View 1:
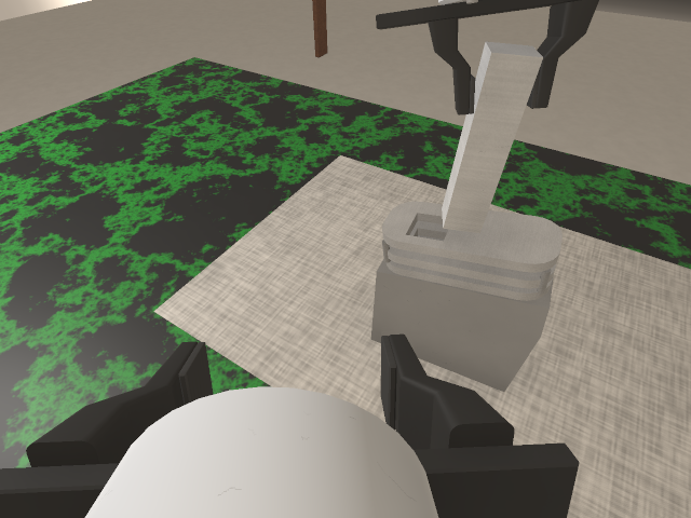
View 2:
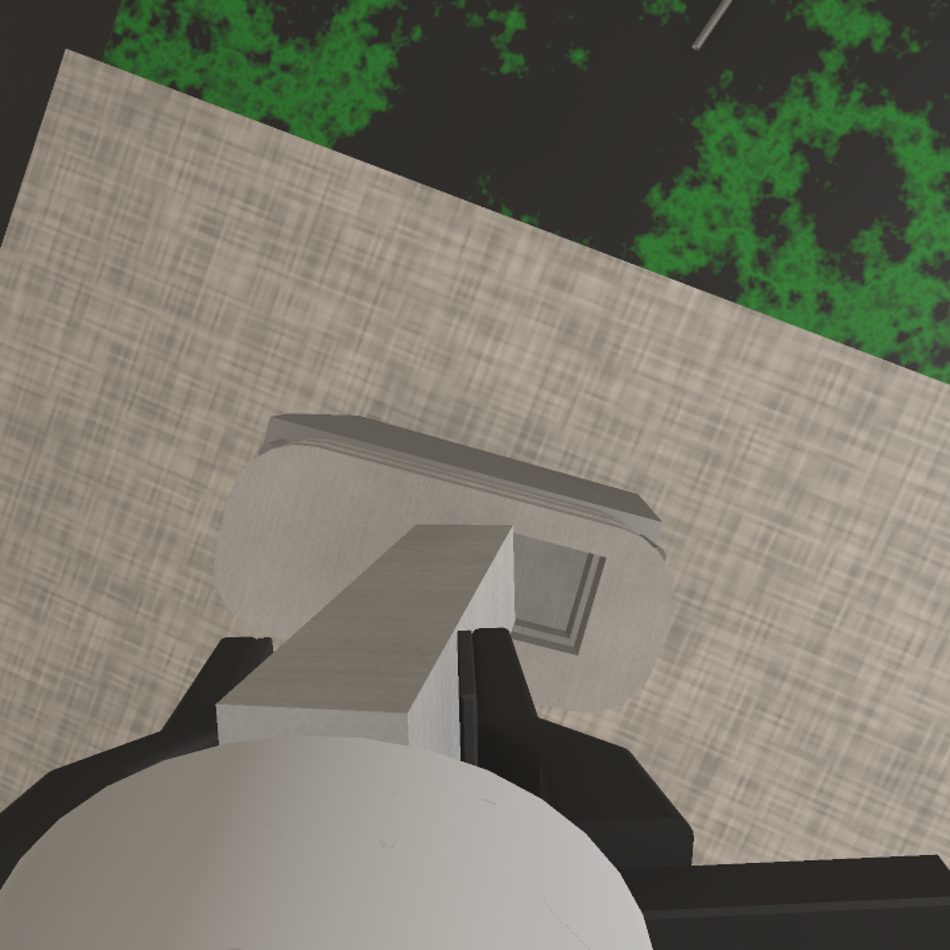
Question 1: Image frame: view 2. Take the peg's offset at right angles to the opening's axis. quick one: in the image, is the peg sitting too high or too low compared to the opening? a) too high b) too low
a
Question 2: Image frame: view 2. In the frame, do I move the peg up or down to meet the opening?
down
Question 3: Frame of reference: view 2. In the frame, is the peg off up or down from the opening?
up
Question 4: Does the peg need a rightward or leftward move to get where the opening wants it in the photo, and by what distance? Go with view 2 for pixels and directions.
Rightward, 19.7 mm
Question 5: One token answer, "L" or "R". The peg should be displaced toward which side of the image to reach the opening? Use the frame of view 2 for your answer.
R
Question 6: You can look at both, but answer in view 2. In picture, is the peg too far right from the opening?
No
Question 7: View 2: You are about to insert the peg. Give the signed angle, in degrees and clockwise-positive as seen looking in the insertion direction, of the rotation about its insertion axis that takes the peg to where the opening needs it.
+16.8°
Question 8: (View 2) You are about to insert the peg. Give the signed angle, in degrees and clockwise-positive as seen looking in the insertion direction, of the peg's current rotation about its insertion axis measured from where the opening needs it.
-16.8°
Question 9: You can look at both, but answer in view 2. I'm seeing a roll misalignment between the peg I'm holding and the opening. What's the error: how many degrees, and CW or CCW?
16.8° CCW
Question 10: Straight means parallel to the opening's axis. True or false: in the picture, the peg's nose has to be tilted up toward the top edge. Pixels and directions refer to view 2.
False
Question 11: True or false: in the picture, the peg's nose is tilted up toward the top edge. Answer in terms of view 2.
True
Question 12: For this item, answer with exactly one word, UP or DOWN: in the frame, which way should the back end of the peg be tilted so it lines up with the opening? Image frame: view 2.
UP
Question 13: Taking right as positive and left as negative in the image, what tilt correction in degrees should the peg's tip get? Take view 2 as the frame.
-11.5°
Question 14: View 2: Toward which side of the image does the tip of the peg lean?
Right
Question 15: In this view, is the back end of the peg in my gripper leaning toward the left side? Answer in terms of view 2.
Yes
